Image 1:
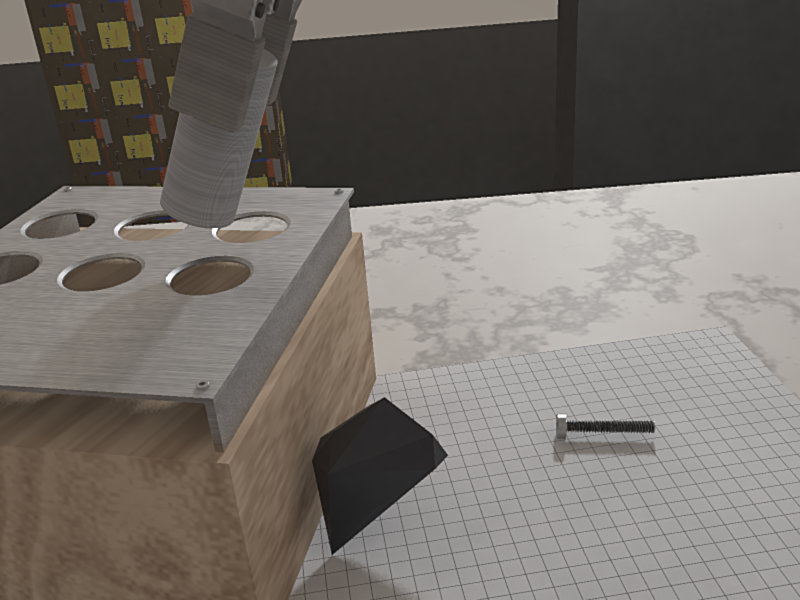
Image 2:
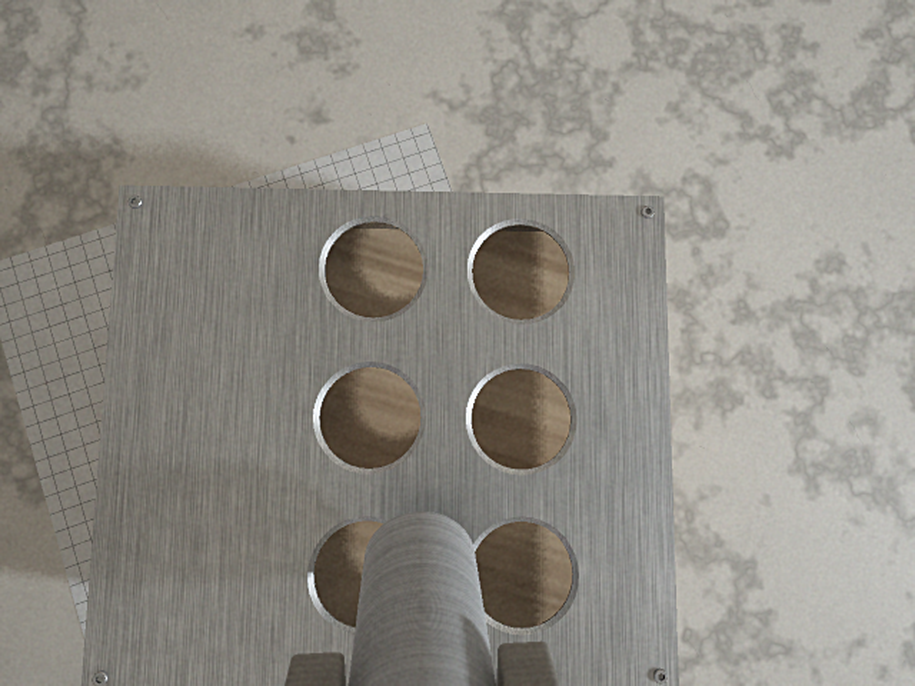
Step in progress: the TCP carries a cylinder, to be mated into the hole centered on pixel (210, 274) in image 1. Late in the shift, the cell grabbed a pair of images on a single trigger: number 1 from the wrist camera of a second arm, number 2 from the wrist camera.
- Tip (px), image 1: (197, 209)
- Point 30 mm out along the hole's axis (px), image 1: (195, 201)
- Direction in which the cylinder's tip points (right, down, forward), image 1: [-0.33, 0.81, 0.48]
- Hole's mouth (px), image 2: (365, 575)
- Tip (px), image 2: (420, 560)
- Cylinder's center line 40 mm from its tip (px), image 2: (422, 679)
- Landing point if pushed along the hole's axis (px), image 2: (422, 546)
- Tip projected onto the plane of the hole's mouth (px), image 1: (206, 255)

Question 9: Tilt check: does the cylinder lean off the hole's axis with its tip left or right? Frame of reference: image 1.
Left

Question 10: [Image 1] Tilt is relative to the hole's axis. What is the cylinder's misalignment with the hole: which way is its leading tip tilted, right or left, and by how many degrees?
Left, 21.8 degrees

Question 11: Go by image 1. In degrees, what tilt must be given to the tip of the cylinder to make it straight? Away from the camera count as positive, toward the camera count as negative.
-8.3°

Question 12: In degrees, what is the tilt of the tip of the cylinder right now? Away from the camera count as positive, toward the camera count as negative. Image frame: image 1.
+8.3°

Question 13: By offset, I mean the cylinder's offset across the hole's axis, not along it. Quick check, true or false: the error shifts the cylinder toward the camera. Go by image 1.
False

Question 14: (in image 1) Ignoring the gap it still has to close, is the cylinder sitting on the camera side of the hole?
No

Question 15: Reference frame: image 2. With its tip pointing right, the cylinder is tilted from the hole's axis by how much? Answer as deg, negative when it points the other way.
-2.6
